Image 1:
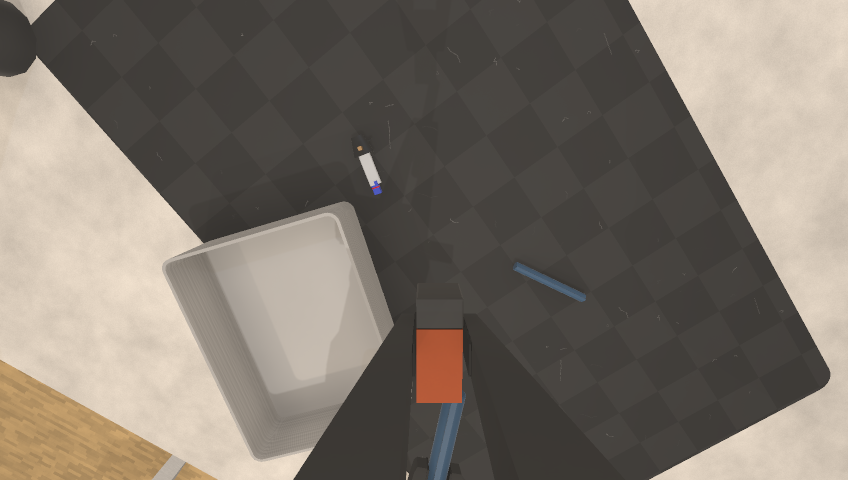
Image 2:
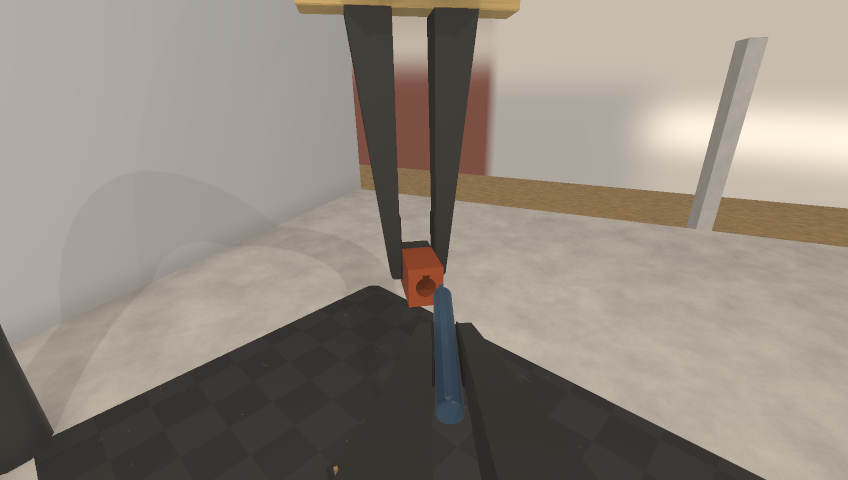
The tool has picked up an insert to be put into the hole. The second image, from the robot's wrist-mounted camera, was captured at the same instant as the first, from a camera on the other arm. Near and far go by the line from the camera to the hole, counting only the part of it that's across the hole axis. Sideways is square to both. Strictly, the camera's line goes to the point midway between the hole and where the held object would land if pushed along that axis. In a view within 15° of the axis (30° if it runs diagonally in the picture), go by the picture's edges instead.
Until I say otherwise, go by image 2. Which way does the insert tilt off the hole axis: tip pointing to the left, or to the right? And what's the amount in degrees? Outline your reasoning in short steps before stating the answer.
Tip at (442,294)
50 mm back along its center line: (447,367)
If it were straight, that would be at (478,366)
The difference has a component of 28.8 px to the left
At about 3.25 px/mm, that's 28.8 / 3.25 = 8.9 mm
Its tail end leans asin(8.9 / 50) = 10° that way, so its tip points to the right
=> 10° right
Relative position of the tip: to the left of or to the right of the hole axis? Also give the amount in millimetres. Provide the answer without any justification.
4.9 mm right
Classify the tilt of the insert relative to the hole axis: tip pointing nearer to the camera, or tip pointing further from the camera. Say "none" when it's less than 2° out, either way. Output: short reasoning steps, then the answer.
Tip at (442,294)
50 mm back along its center line: (447,367)
If it were straight, that would be at (478,366)
The difference has a component of 10.5 px nearer to the camera
At about 2.63 px/mm, that's 10.5 / 2.63 = 4.0 mm
Its tail end leans asin(4.0 / 50) = 5° that way, so its tip points further from the camera
=> Further
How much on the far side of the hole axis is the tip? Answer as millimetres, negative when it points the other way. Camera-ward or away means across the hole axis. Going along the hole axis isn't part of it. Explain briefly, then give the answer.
Image 2: tip at (442,294), hole at (426,287)
Image 1: tip at (455,391), hole at (438,388)
Let g be the gap along the axis, d the offset away from image 2's camera, and s the offset to the right in image 2
s ≈ 4.9 mm
In image 2 it looks 5.6 mm out along the axis: 0.46 g + 0.89 d - 0.03 s = 5.6
In image 1 it looks 0.9 mm out along the axis: 0.86 g - 0.47 d + 0.18 s = 0.9
Solving: g = 2.8 mm, d = 5.0 mm
=> +5.0
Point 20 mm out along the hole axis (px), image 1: (438,439)
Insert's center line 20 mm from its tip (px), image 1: (444,440)
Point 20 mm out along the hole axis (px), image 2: (435,309)
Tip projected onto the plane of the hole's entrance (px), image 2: (440,291)
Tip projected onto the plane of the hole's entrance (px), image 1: (455,384)
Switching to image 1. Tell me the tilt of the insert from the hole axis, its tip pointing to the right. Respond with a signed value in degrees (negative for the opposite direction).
+11
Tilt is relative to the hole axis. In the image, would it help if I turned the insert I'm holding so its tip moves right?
No
